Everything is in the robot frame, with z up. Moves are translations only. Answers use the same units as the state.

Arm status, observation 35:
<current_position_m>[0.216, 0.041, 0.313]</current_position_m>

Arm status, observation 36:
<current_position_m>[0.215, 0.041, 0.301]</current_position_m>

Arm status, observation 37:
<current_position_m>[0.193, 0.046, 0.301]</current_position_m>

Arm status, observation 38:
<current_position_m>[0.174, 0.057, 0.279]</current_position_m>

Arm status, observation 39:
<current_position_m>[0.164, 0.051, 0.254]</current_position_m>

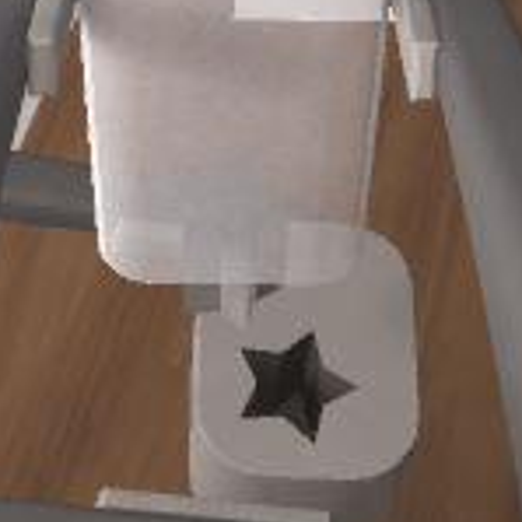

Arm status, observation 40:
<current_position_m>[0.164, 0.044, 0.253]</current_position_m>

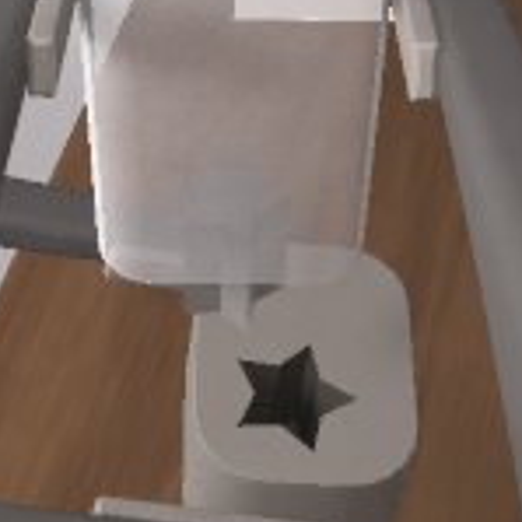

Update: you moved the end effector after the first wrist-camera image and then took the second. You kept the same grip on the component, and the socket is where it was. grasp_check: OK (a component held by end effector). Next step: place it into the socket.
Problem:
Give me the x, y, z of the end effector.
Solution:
[0.164, 0.044, 0.253]

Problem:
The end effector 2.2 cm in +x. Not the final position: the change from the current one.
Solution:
[0.022, 0.000, 0.000]
